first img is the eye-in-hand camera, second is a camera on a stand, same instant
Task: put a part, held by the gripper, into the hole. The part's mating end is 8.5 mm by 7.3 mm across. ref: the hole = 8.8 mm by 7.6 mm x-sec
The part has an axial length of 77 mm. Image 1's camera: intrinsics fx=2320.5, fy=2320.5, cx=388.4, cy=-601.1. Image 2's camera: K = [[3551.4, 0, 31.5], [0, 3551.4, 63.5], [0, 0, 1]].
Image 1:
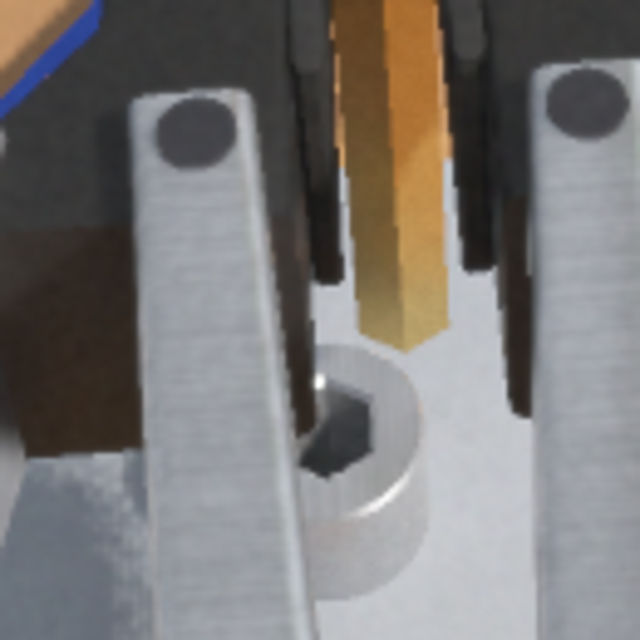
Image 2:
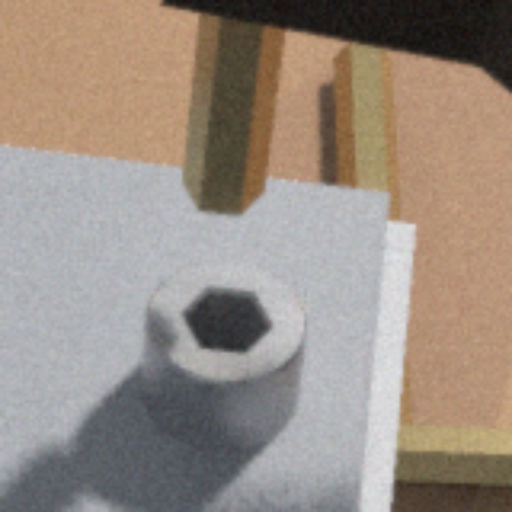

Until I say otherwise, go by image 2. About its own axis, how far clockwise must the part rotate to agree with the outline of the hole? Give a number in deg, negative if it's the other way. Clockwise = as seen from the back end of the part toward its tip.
0.0
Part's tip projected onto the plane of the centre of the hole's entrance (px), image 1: [409, 400]
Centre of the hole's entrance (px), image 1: [325, 427]
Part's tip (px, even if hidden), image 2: [222, 190]
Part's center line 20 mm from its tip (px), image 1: [392, 146]
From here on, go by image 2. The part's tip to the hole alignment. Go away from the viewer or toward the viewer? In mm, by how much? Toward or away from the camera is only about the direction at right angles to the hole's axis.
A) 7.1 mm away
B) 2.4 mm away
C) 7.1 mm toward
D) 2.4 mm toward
C
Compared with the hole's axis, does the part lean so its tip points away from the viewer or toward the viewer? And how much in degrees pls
0.3 degrees toward
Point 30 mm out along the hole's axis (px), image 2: [247, 119]
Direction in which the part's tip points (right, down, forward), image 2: [-0.04, 0.70, 0.71]
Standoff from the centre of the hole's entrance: 11.6 mm
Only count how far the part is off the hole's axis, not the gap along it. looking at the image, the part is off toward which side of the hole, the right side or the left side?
the left side
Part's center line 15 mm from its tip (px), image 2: [234, 88]
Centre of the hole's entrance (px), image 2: [226, 319]
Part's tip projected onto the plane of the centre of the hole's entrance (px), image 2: [215, 265]
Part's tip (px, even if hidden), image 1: [402, 311]
